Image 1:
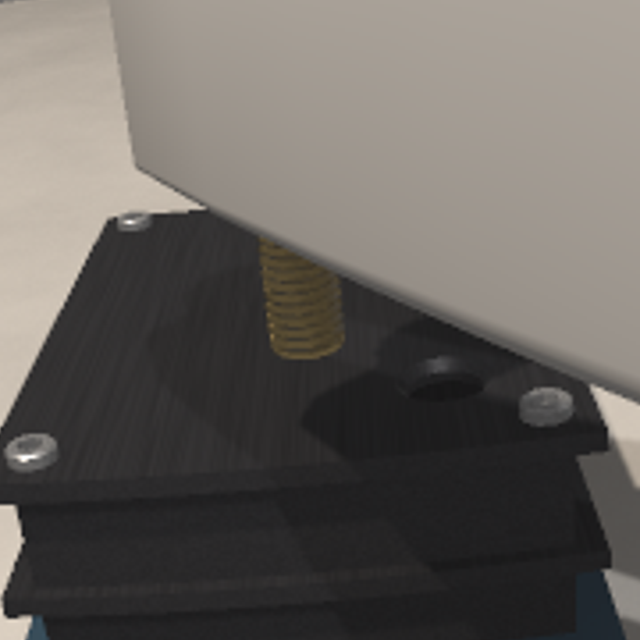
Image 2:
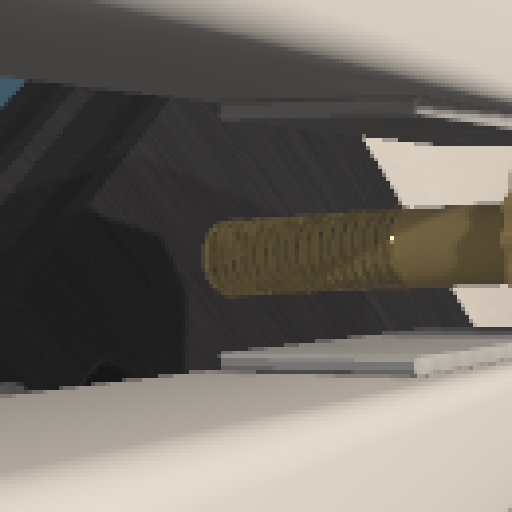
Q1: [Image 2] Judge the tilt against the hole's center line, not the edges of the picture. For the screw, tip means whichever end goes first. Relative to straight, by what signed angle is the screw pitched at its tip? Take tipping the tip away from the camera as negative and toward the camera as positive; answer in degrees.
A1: -2°
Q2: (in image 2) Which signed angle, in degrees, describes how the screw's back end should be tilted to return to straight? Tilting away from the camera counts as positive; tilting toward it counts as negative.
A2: +2°
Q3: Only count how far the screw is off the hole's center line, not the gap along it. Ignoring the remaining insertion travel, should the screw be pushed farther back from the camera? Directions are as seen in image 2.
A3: No.
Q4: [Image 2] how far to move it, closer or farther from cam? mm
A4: closer, 5 mm
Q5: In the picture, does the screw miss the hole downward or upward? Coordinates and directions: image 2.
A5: It misses upward in the picture.
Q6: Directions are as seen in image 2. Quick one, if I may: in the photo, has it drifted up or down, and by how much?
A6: Up, 15 mm
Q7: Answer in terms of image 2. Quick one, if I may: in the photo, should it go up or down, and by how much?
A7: Down, 15 mm
